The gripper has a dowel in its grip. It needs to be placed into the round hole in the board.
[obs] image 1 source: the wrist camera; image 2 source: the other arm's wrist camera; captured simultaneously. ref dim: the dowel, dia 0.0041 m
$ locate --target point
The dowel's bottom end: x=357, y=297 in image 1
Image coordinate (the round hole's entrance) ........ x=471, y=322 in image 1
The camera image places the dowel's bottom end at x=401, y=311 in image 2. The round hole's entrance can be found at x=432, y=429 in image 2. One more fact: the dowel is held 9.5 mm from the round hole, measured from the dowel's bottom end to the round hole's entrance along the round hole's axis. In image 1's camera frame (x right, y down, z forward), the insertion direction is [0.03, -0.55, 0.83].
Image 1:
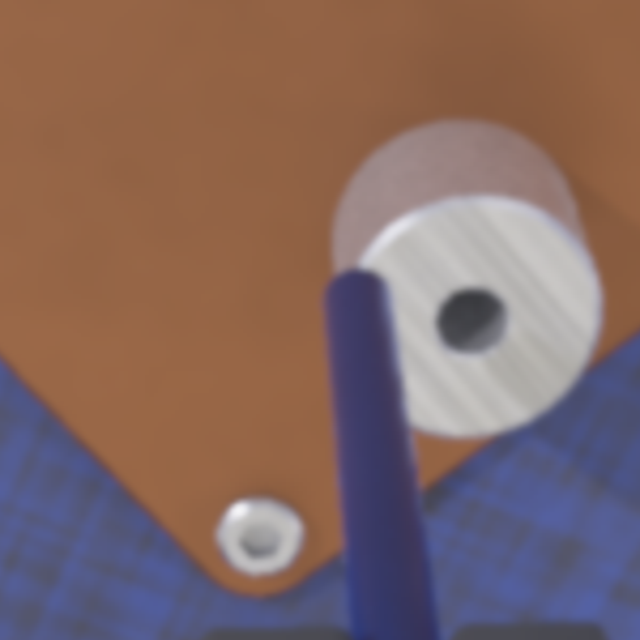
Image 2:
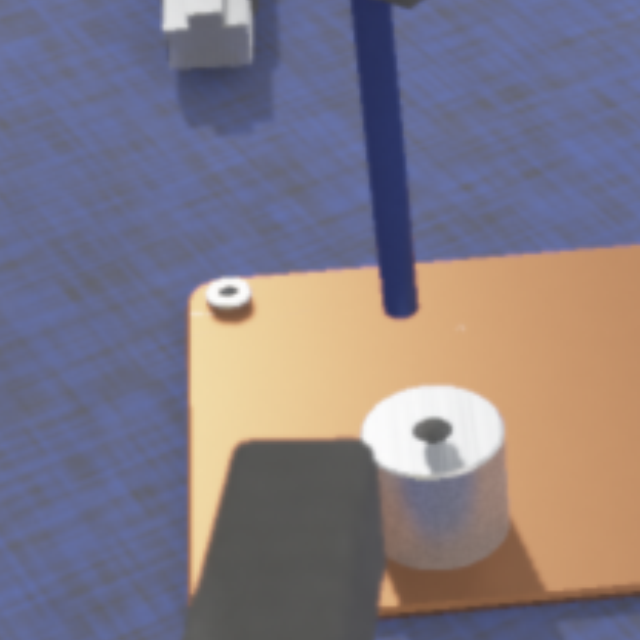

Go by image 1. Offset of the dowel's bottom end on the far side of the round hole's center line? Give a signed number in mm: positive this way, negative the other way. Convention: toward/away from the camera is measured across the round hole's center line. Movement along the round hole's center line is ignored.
-7
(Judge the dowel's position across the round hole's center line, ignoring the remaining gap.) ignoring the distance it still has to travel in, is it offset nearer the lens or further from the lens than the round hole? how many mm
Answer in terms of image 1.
nearer the lens, 7 mm
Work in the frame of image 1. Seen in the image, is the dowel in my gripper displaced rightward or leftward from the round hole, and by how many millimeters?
Leftward, 6 mm
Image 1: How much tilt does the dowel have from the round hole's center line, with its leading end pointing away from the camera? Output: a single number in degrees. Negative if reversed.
-0.4
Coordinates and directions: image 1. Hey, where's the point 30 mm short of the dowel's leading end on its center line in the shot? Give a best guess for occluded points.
x=385, y=544
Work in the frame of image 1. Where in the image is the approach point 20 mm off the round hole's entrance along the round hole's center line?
x=502, y=467
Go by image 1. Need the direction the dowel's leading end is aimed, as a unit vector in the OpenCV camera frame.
[0.03, -0.56, 0.83]
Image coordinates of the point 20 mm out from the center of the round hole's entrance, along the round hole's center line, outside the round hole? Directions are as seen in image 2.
x=420, y=282
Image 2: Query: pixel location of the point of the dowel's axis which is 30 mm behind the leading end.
x=378, y=76
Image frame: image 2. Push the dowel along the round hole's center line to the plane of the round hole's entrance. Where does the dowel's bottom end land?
x=407, y=379
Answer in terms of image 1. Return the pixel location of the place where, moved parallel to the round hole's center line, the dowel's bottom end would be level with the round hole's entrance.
x=349, y=236
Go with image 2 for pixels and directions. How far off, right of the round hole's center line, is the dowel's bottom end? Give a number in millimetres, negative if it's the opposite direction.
-2
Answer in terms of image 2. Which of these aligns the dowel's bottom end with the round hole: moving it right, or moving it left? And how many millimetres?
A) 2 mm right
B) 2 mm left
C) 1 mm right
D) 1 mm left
A
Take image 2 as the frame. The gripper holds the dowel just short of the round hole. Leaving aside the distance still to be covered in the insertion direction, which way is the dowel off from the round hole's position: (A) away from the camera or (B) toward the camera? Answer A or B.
A
